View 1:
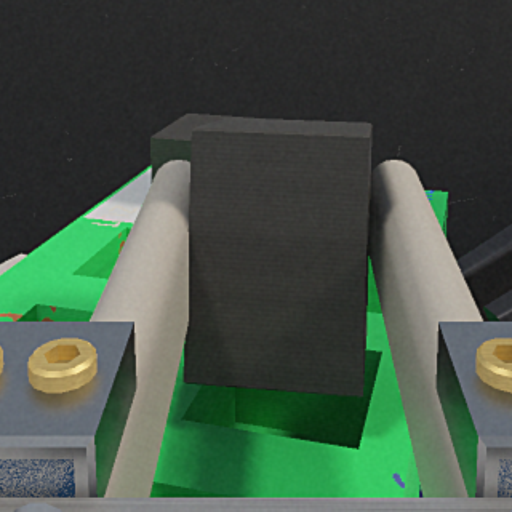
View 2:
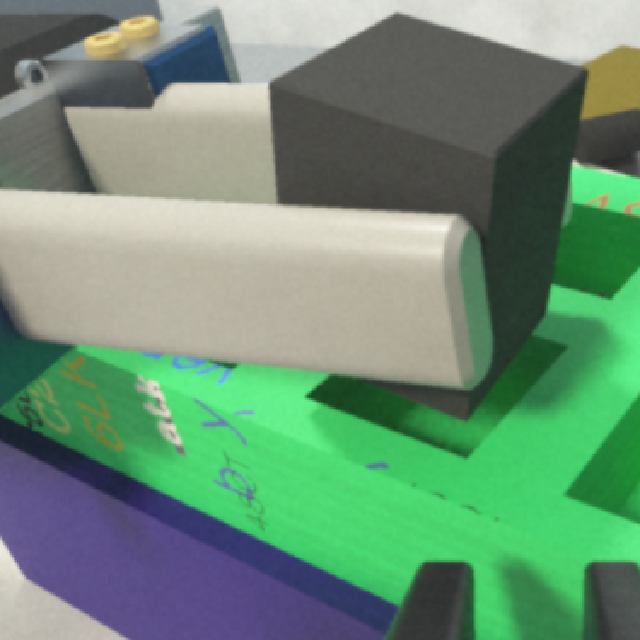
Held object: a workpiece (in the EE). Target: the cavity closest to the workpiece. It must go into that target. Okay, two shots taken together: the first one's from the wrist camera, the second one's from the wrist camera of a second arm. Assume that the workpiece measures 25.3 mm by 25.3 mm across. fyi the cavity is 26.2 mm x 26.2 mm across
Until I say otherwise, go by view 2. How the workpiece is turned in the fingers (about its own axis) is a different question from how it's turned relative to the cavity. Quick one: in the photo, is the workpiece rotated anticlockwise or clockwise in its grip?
It's rotated clockwise in its grip.

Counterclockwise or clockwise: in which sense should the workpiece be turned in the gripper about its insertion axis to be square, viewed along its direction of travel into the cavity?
Counterclockwise

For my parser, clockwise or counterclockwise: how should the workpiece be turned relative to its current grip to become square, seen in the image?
counterclockwise

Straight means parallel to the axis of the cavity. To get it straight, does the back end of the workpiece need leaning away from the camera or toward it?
Away from the camera

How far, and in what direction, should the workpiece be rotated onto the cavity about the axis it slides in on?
7 degrees clockwise

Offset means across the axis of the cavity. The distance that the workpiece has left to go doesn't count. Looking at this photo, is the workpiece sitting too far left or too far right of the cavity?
It's sitting too far left.

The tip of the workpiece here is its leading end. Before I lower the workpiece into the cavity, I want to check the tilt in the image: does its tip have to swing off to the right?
Yes

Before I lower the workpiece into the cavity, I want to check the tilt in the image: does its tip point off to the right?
No

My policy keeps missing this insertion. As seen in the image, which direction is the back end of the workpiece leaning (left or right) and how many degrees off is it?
Right, 9 degrees

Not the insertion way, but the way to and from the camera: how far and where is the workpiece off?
2 mm too far from the camera
